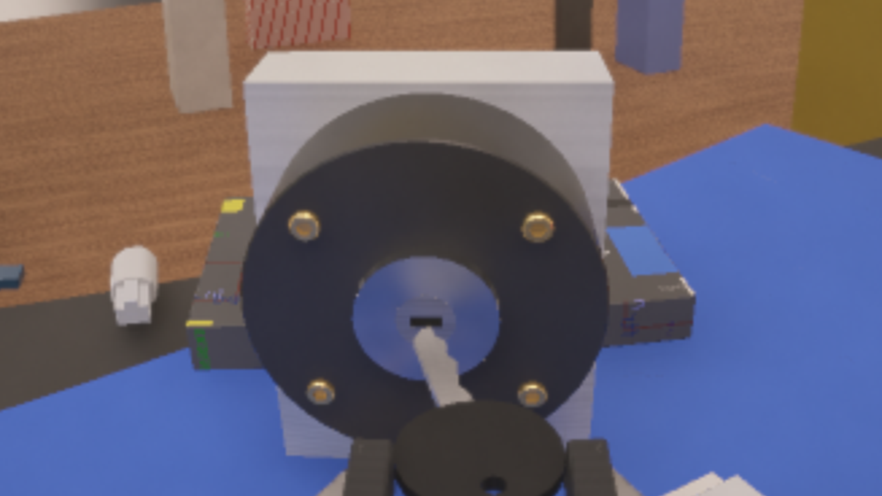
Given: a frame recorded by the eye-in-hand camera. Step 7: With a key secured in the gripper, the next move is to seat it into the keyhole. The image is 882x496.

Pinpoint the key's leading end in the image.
(426, 333)
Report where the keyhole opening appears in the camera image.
(425, 321)
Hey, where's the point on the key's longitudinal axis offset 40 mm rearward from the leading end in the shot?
(483, 467)
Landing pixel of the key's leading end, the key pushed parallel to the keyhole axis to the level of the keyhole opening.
(428, 315)
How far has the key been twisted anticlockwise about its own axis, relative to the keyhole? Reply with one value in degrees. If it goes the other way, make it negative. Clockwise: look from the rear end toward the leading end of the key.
0
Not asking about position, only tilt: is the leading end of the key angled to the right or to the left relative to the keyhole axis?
Left
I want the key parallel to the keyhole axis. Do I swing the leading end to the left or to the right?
Right
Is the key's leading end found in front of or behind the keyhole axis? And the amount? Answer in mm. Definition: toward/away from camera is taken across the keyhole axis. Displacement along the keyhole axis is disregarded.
In front, 1.5 mm
